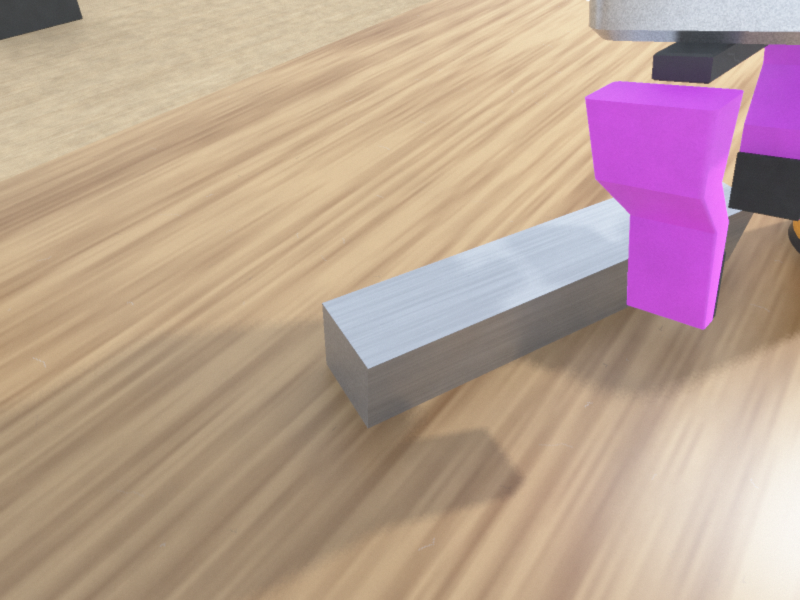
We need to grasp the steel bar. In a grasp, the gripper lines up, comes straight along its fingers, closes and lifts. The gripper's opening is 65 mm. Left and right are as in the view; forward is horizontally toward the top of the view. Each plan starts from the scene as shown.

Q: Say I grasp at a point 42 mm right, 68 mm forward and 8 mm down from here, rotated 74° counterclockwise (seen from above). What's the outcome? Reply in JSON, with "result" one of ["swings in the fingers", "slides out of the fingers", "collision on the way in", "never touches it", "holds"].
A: {"result": "never touches it"}

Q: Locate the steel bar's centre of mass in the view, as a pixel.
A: (557, 278)

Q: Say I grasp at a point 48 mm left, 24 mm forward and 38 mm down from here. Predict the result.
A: A finger hits the steel bar on the way in.

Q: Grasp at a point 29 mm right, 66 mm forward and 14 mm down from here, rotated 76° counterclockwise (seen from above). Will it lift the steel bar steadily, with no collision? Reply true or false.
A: false

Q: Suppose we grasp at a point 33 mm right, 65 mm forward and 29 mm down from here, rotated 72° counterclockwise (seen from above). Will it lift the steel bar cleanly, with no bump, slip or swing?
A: No

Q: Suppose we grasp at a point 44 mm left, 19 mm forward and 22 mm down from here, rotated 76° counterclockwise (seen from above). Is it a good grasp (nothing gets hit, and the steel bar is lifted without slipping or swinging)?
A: Yes.

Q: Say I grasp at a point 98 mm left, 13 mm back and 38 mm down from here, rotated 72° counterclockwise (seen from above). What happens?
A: It swings in the fingers, since they grip too far from its center of mass.

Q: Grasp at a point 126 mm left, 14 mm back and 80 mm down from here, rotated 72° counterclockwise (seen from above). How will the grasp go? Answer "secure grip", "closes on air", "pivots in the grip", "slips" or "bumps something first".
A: bumps something first

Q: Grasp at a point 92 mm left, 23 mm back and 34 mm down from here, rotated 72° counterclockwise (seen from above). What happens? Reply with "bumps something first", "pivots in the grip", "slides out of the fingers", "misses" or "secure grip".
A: pivots in the grip
